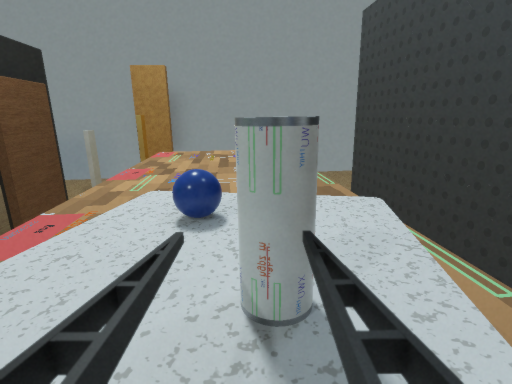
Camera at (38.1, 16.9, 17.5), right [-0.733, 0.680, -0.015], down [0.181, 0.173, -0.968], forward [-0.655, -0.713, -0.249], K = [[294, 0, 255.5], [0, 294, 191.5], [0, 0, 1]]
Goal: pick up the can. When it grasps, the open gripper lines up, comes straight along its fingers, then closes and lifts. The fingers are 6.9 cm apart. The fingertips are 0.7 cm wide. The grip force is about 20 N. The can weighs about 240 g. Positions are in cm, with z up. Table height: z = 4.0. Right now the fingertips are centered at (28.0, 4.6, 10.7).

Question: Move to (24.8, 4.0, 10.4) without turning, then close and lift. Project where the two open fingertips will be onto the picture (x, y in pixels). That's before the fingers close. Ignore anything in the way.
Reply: (221, 225) and (324, 224)

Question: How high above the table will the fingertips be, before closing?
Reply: 6.4 cm

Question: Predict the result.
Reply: It's held firmly, and lifts cleanly.

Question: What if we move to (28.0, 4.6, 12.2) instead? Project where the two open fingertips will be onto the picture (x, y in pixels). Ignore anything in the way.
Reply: (181, 212) and (303, 211)

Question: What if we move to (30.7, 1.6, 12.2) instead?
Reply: (114, 211) and (232, 209)
